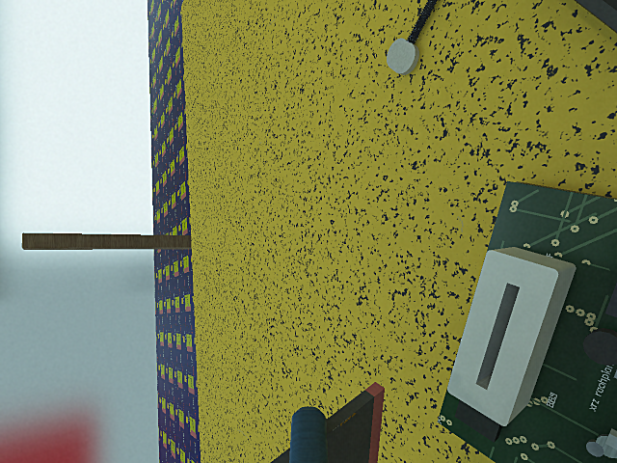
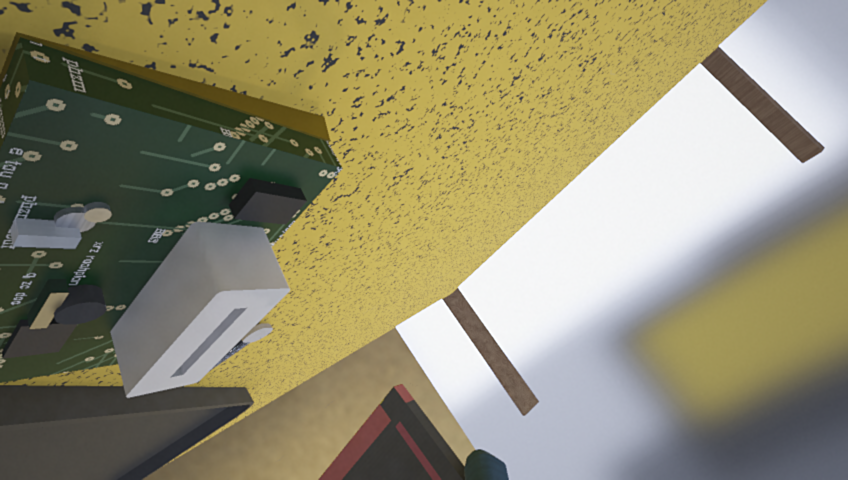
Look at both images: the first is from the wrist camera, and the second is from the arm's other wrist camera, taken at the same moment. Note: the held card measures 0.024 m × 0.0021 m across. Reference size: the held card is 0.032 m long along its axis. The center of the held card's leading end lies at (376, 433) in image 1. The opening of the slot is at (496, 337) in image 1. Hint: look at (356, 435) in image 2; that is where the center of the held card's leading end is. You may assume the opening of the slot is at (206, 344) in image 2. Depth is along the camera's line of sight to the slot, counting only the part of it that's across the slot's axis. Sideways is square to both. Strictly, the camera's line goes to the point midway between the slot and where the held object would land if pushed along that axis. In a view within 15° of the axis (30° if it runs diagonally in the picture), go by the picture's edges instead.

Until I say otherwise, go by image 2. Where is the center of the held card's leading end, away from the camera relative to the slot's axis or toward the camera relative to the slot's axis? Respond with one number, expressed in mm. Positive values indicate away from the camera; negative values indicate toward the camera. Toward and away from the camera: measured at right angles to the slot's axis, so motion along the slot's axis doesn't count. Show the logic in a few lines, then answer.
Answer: Image 2: leading end at (356, 435), slot at (206, 344)
Image 1: leading end at (376, 433), slot at (496, 337)
Let g be the gap along the axis, d the offset away from image 2's camera, and s the offset to the right in image 2
s ≈ 16.6 mm
In image 2 it looks 21.5 mm out along the axis: 0.93 g + 0.37 d - 0.04 s = 21.5
In image 1 it looks 4.4 mm across the axis (down is positive): -0.96 d - 0.27 s = 4.4
Solving: g = 27.5 mm, d = -9.3 mm
So: -9.3
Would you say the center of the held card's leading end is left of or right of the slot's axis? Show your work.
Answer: Leading end at (356, 435), slot at (206, 344)
Gap along the axis ≈ 27.4 mm
Pushed straight in, it lands at (292, 289)
Its miss has a component of 99.4 px right
Scale that way ≈ 6.01 px/mm
Offset = 99.4 / 6.01 = 16.5 mm
So: right
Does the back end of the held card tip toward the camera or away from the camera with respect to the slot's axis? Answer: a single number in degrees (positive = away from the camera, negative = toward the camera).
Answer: -11
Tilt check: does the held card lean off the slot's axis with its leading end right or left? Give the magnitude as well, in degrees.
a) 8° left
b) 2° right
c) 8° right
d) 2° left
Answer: a
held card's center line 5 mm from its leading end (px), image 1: (358, 449)
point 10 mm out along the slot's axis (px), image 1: (477, 348)
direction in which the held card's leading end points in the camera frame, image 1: [0.75, -0.25, 0.62]
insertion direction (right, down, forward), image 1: [0.73, -0.03, 0.68]
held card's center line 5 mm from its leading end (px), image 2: (374, 462)
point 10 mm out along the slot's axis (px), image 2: (223, 394)
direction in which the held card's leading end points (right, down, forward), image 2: [-0.62, -0.64, 0.46]
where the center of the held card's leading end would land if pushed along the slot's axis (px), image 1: (445, 389)
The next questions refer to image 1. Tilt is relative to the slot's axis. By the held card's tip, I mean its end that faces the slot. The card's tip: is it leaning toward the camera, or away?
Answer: toward
